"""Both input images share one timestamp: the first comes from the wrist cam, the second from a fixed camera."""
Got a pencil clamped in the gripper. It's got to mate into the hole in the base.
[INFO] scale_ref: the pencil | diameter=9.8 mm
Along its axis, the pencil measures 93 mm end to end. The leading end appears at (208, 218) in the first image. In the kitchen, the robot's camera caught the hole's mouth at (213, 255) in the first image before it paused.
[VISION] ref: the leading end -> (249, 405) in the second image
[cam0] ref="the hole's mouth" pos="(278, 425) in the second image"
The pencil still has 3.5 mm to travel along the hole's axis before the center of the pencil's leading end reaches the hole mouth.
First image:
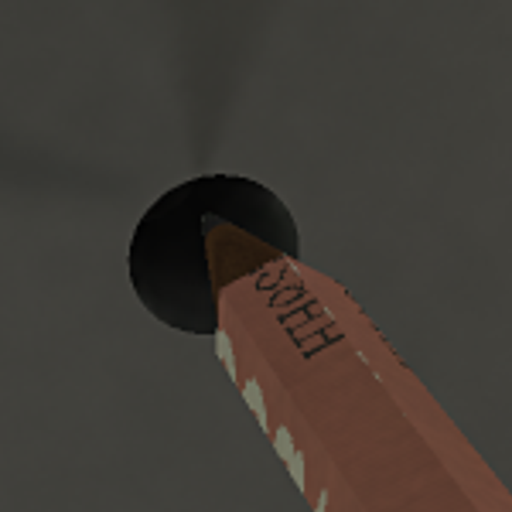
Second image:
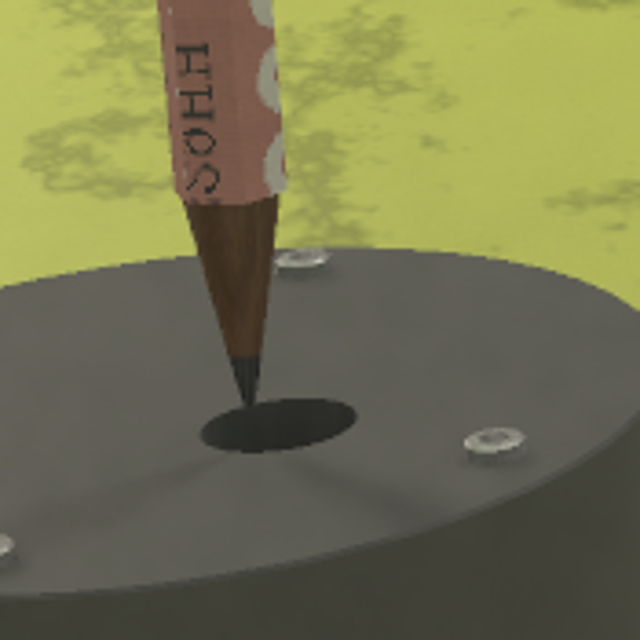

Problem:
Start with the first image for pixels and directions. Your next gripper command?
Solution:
Swing the pencil's rear end 3° up in the image, pivoting on its leading end. Shift the pencil 1.8 mm right and 4.4 mm down in the image. Then slide it straight in.
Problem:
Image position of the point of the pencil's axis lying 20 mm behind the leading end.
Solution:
(285, 327)
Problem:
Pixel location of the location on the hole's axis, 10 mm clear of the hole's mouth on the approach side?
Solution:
(250, 300)
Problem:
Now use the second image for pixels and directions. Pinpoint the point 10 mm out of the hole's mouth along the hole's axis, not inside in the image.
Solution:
(263, 313)
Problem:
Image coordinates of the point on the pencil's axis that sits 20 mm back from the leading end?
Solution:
(229, 173)
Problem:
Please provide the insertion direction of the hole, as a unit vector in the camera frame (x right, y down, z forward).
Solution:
[0.12, 0.89, 0.44]
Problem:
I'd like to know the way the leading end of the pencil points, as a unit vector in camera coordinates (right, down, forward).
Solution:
[0.08, 0.91, 0.41]
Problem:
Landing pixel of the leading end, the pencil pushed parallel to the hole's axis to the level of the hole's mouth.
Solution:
(254, 444)
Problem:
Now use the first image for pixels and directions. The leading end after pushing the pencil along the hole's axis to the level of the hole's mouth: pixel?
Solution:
(196, 203)
